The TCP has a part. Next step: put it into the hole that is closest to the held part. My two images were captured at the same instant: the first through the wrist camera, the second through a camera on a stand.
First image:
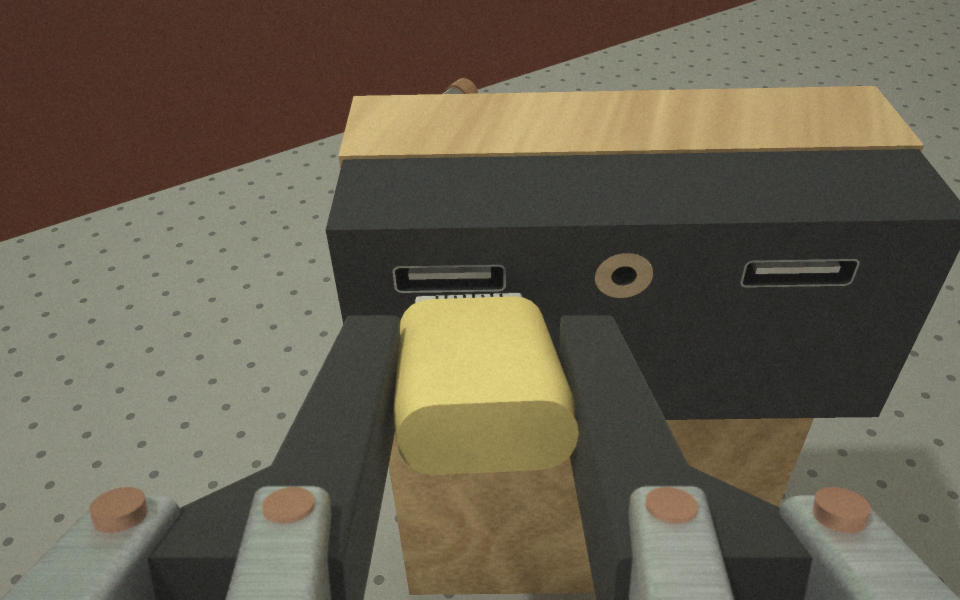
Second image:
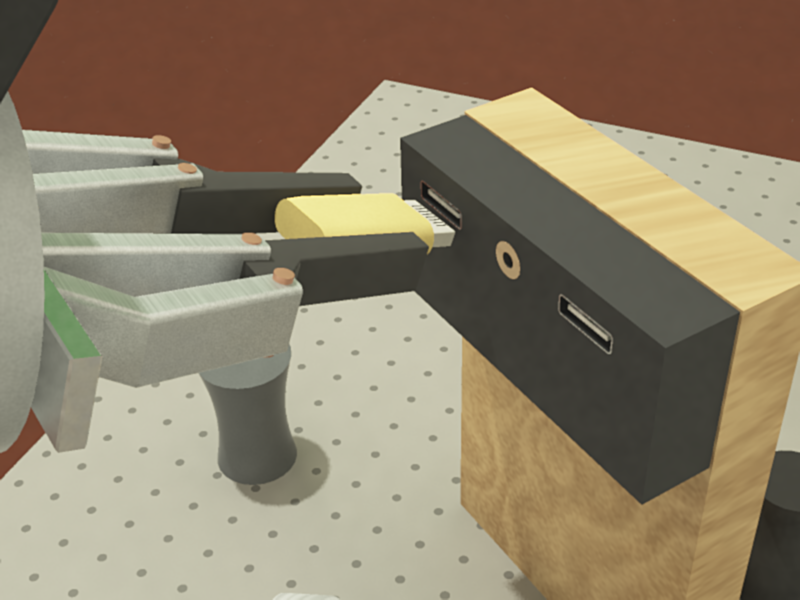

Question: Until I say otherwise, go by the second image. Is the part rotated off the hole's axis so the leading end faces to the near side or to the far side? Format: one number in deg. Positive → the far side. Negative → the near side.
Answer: 17

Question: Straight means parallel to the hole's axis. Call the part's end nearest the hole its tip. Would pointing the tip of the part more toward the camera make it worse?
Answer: No

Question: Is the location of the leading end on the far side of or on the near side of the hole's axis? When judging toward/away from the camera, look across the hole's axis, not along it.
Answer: near side

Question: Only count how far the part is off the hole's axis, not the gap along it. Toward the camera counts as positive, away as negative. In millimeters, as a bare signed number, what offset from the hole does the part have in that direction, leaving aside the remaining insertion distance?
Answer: 1.2

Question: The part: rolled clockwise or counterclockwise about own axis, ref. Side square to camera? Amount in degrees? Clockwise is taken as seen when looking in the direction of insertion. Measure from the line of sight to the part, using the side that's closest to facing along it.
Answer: clockwise, 31 degrees

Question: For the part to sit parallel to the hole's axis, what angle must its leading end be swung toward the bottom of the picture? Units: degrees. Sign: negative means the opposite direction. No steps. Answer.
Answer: -13

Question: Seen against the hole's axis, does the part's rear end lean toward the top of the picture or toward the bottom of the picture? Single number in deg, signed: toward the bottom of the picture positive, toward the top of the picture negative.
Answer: -13

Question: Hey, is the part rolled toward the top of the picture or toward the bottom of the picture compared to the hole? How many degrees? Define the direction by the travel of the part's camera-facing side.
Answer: down, 1 degree
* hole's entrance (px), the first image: (449, 278)
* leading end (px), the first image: (468, 306)
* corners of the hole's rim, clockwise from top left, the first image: (394, 268), (503, 266), (503, 289), (397, 291)
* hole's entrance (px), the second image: (440, 204)
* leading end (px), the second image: (432, 222)
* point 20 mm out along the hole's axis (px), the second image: (377, 228)
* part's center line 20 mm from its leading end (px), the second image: (374, 226)
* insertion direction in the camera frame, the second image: [0.85, -0.35, 0.40]
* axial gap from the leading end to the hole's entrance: 4.9 mm
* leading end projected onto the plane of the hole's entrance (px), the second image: (447, 216)
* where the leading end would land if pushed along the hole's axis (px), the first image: (469, 287)

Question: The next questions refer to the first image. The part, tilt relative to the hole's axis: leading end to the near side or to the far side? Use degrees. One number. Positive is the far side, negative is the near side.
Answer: 21

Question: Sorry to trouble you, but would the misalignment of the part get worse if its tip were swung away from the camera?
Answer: Yes
